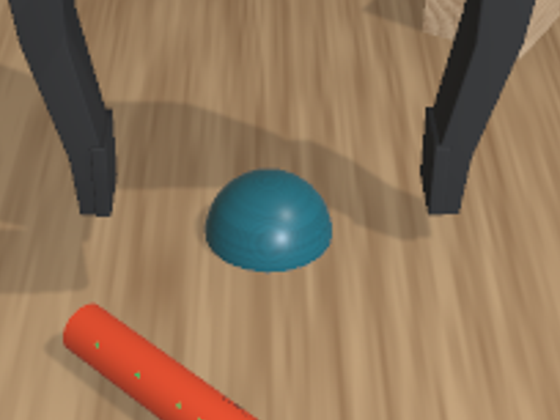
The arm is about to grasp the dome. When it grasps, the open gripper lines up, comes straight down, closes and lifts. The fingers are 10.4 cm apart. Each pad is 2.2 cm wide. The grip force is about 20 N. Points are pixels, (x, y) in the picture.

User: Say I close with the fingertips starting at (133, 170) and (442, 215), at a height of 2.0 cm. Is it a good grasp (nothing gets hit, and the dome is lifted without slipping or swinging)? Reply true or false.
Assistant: false
